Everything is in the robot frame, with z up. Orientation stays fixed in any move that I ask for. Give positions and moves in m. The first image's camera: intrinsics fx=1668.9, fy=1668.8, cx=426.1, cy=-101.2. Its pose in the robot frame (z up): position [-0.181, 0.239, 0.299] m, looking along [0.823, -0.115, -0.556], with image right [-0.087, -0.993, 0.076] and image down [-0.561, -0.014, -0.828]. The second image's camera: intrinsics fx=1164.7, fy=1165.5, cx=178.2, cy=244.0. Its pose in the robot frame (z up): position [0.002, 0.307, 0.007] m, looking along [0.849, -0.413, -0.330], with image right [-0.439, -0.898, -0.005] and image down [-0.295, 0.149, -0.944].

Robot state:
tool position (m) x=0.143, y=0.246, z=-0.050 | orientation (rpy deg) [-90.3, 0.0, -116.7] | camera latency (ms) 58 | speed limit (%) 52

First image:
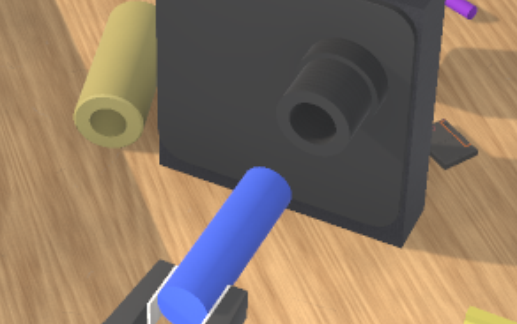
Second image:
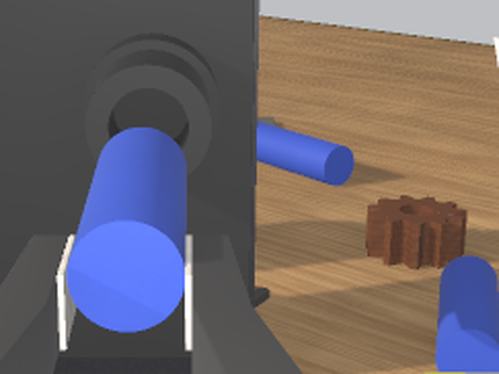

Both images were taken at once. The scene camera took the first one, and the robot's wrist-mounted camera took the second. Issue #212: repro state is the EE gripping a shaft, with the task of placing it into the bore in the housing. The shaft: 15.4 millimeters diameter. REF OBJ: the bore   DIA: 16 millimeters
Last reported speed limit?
52%
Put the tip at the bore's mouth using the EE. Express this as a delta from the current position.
x=0.028, y=-0.014, z=0.000
